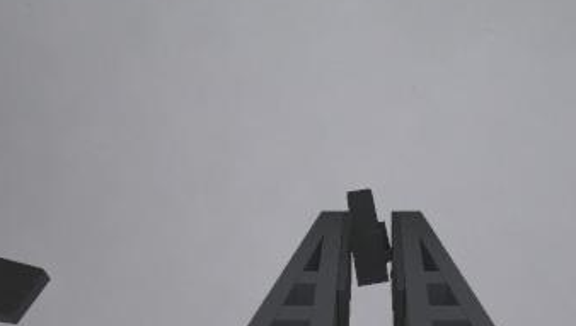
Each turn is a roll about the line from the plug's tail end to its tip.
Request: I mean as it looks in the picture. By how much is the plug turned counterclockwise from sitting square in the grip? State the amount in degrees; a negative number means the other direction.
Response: 7.5

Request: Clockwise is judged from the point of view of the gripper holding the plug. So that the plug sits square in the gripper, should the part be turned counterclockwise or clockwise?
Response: clockwise

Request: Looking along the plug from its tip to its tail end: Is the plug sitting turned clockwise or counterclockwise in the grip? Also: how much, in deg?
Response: clockwise, 7.5 deg

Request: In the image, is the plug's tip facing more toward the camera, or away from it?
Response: away
